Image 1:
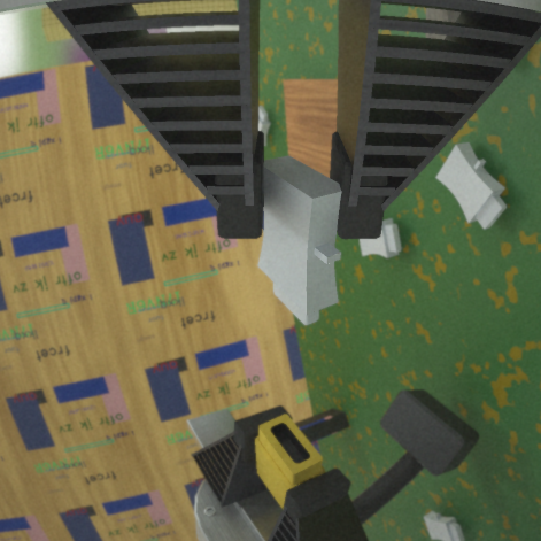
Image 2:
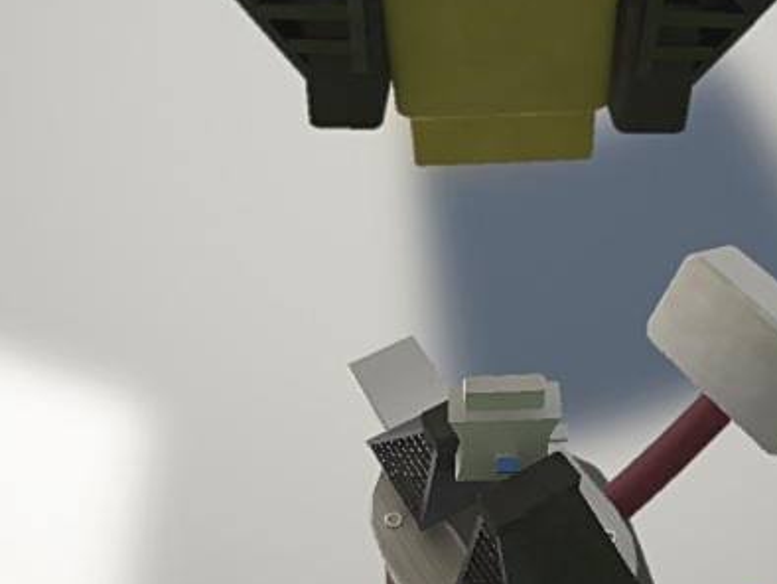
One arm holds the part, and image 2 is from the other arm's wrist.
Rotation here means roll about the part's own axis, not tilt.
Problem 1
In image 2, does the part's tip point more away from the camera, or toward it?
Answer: Toward

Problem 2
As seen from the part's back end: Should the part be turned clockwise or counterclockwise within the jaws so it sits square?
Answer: Clockwise

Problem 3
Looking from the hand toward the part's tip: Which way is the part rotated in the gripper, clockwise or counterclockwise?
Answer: Counterclockwise
